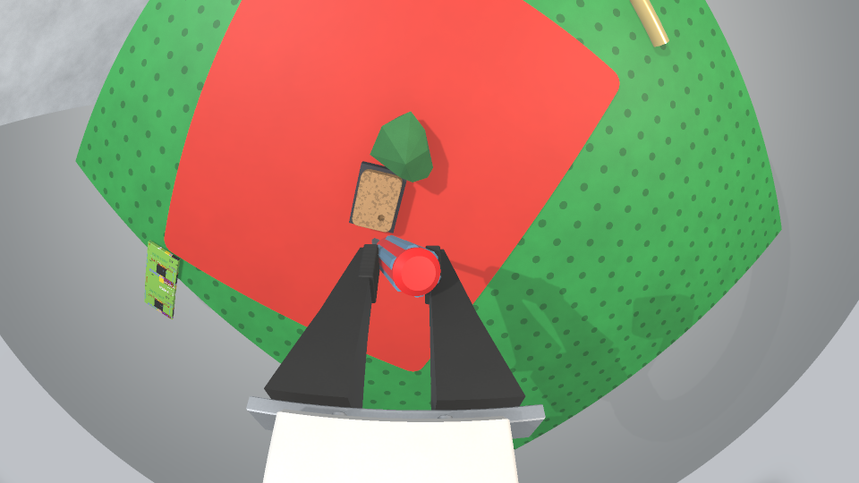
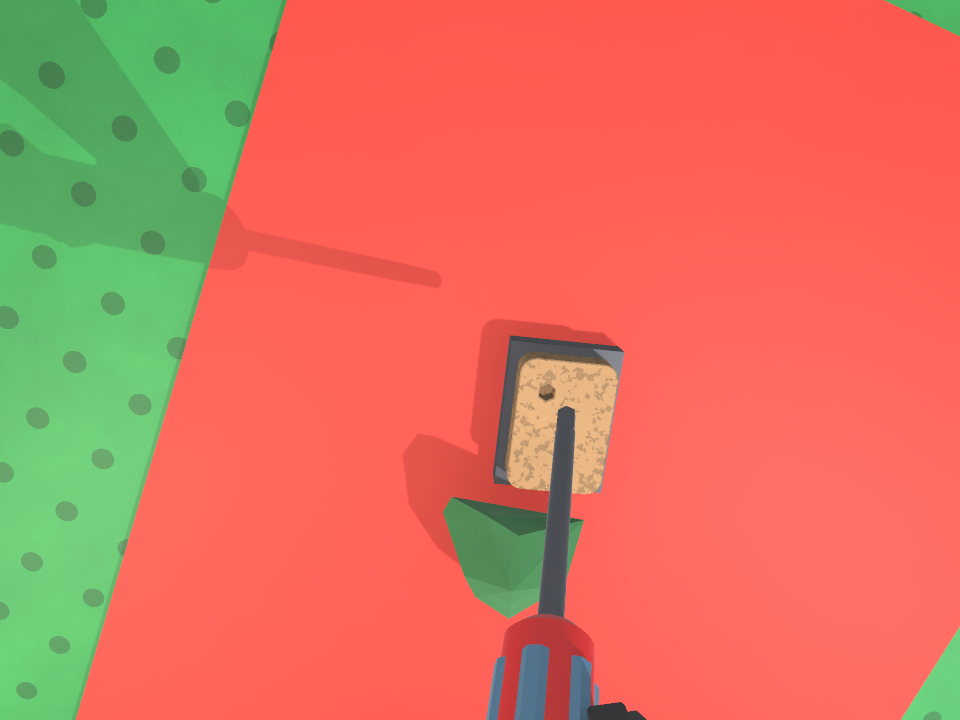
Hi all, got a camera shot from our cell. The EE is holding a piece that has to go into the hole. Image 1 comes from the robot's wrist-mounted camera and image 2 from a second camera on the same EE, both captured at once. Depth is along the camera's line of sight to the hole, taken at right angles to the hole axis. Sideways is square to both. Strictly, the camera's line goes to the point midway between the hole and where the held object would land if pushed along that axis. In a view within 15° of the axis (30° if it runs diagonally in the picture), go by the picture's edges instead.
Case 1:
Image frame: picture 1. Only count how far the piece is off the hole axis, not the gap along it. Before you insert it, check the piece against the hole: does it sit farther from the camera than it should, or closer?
Farther

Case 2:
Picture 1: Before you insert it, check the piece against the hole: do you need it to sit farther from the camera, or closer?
Closer

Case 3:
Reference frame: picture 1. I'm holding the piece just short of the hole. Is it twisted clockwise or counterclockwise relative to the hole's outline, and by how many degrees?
Counterclockwise, 13 degrees.

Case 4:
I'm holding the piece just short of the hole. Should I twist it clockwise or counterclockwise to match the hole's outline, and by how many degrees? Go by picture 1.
Clockwise, 13 degrees.

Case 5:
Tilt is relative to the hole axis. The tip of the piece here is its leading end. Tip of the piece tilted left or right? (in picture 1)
Left

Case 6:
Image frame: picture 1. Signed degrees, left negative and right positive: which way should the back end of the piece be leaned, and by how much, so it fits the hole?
-8°

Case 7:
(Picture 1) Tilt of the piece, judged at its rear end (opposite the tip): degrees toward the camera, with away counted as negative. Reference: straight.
22°

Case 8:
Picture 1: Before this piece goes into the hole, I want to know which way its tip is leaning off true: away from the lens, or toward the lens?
Away from the lens
